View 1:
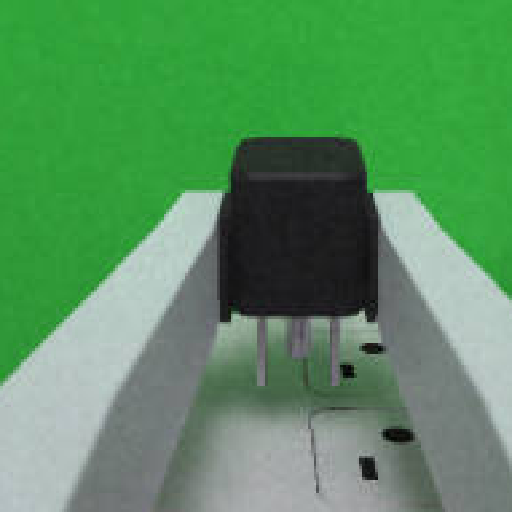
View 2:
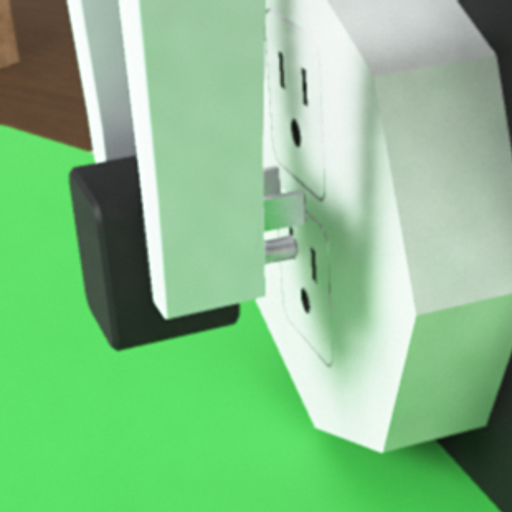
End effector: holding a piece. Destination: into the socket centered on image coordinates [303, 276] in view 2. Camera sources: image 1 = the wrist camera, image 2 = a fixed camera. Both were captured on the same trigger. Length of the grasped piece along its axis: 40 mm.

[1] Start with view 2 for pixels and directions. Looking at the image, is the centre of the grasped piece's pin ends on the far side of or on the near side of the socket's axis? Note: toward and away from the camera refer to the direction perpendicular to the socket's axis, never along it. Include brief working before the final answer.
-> View 2: tip at (293, 218), socket at (303, 276)
View 1: tip at (298, 368), socket at (376, 359)
Let g be the gap along the axis, d the offset away from view 2's camera, and s the offset downward in view 2
s ≈ -11.7 mm
In view 2 it looks -0.3 mm out along the axis: 0.95 g + 0.31 d + 0.01 s = -0.3
In view 1 it looks -14.1 mm across the axis (right is positive): 0.84 d - 0.54 s = -14.1
Solving: g = 7.7 mm, d = -24.3 mm
So: Near side
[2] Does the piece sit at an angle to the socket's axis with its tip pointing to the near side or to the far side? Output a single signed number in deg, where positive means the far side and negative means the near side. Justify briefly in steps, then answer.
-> If it were straight, the piece would be seen about 72° from end-on
It's seen about 71° from end-on
Its rear end leans 72 - 71 = 1° to the near side, so its tip points to the far side
So: 1
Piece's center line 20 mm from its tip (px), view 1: (298, 262)
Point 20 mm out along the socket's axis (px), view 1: (379, 265)
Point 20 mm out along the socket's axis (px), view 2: (214, 295)
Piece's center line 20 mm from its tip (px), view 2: (193, 239)
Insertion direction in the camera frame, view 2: [0.93, -0.23, 0.28]
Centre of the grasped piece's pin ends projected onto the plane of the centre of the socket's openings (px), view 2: (330, 211)
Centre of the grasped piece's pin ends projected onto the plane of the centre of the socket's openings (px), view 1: (297, 407)
